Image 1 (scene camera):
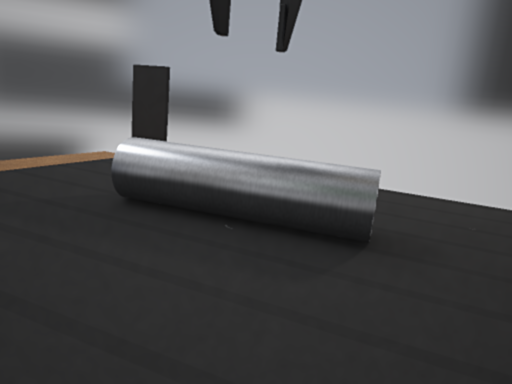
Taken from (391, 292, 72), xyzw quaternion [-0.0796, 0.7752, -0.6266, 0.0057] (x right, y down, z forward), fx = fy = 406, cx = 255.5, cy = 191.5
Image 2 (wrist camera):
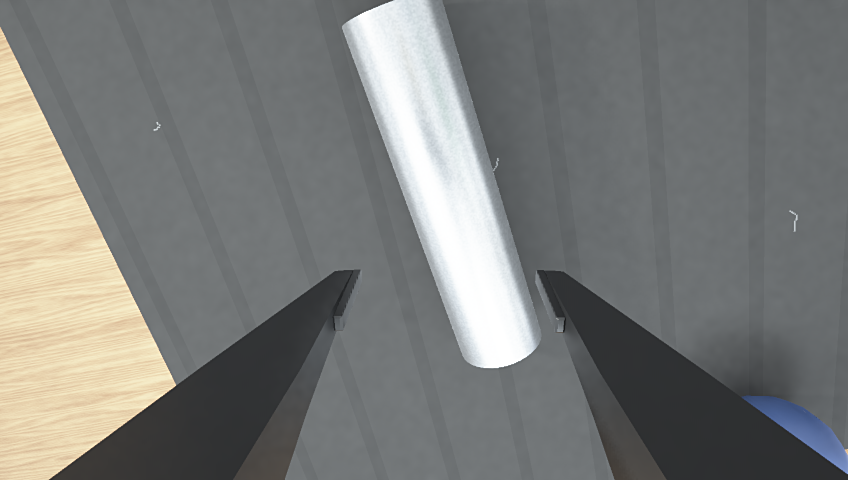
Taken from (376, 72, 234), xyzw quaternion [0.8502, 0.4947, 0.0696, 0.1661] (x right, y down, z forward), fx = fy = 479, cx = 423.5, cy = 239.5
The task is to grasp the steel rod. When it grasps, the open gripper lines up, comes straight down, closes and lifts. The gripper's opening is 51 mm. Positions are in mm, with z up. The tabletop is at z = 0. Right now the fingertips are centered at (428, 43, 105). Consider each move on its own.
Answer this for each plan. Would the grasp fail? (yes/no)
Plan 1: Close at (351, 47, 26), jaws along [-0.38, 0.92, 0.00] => yes
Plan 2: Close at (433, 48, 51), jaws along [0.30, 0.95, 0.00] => yes
